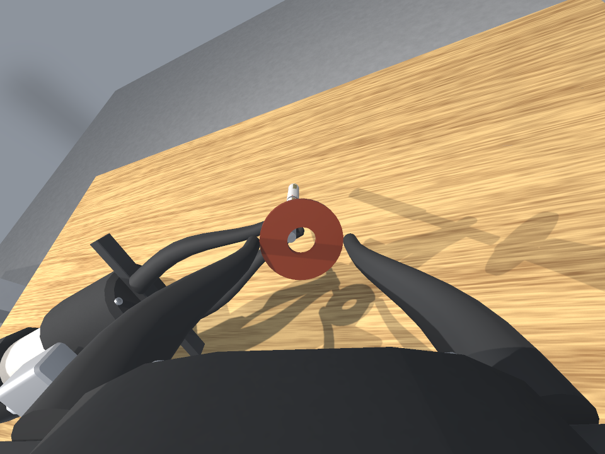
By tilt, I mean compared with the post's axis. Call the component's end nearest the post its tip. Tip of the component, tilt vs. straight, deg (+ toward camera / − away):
-6°

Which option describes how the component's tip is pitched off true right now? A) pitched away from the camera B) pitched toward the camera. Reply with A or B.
A

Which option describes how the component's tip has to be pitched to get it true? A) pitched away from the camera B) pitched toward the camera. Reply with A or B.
B

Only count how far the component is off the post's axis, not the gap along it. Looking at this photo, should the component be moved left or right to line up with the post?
It should be moved left.

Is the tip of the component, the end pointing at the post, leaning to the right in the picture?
No

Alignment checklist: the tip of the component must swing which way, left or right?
right

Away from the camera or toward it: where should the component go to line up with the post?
Away from it

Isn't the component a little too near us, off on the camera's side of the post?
Yes
